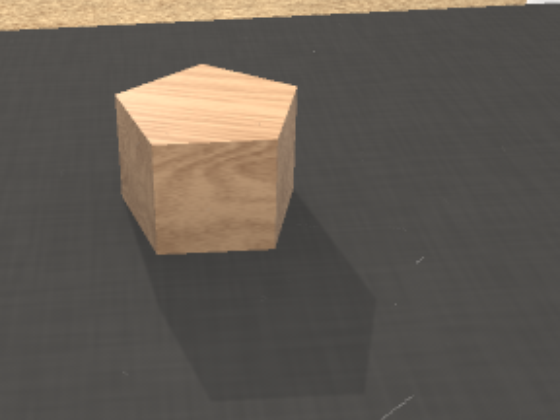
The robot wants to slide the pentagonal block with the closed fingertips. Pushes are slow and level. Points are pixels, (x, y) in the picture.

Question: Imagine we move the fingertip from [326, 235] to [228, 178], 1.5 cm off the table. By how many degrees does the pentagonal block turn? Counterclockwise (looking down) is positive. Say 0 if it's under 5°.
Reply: 0
